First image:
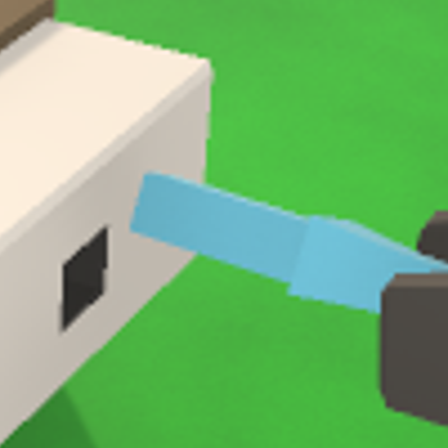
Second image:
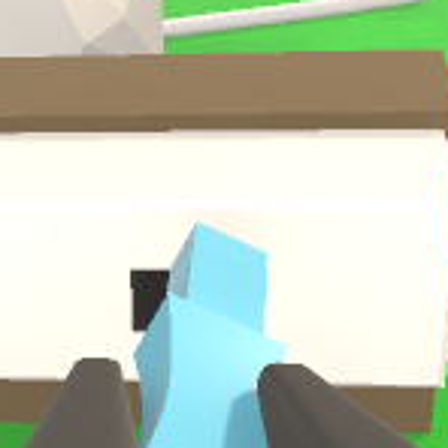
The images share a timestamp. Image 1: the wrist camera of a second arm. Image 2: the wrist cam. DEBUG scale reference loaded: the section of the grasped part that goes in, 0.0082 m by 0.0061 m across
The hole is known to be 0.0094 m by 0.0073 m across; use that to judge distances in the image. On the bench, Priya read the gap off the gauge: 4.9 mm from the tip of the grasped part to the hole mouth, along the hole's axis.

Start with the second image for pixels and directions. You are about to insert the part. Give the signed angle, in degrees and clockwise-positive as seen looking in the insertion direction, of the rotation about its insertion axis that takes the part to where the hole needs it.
-26°
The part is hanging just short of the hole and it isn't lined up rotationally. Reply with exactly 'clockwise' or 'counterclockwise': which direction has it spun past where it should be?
clockwise
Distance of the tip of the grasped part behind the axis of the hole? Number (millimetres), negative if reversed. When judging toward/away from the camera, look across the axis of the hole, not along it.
-8
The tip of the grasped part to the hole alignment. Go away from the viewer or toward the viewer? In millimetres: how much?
Away, 8 mm
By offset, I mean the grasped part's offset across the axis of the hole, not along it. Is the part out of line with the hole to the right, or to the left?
right
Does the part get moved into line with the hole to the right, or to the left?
left
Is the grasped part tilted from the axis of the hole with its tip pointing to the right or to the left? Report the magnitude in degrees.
Right, 1°
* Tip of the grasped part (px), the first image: (151, 202)
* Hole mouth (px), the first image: (84, 278)
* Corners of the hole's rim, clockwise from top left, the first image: (64, 265), (106, 227), (103, 290), (62, 329)
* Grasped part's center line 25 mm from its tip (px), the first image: (376, 275)
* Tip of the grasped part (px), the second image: (218, 258)
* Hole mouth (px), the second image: (176, 301)
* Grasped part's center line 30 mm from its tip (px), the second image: (204, 415)
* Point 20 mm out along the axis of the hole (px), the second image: (167, 393)
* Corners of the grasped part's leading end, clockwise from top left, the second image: (197, 221), (264, 251), (239, 294), (173, 264)
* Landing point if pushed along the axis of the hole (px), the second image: (219, 238)
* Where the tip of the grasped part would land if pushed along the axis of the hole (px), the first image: (108, 190)
